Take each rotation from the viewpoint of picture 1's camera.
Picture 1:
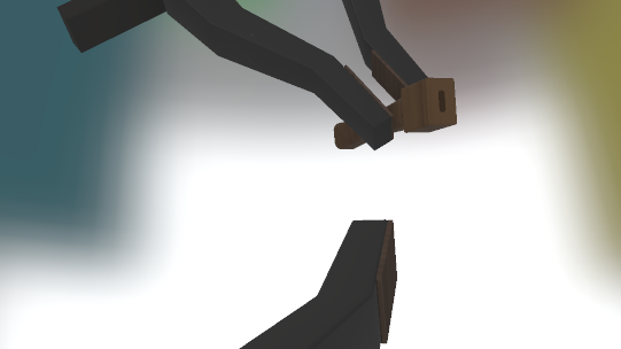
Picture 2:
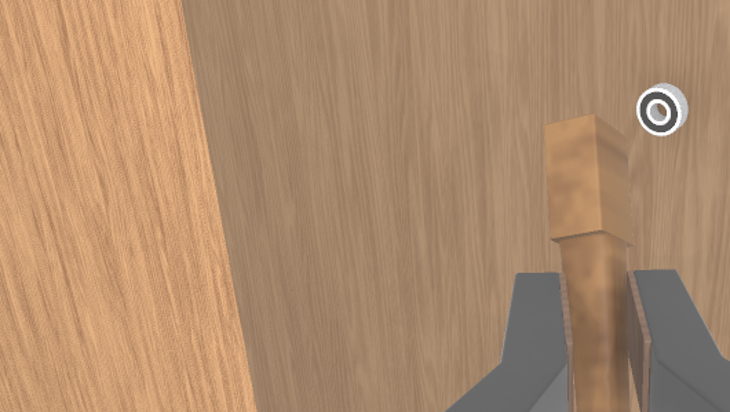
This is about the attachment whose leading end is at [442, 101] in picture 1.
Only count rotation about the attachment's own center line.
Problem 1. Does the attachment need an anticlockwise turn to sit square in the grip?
yes
